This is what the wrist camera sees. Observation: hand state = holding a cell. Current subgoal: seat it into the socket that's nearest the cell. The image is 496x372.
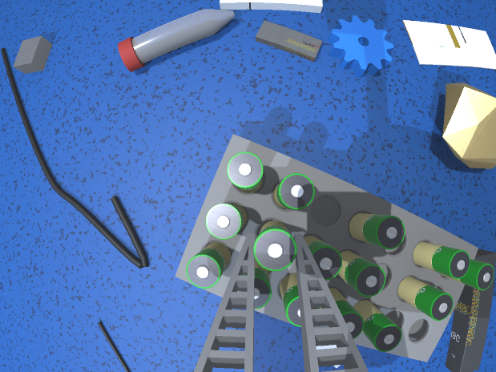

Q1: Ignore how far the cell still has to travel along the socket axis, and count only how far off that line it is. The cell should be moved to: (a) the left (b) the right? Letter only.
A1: a

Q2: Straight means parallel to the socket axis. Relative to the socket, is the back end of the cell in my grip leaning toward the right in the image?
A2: No

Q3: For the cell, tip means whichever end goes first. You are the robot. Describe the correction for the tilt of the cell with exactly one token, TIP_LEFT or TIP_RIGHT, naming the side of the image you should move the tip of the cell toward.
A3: TIP_LEFT
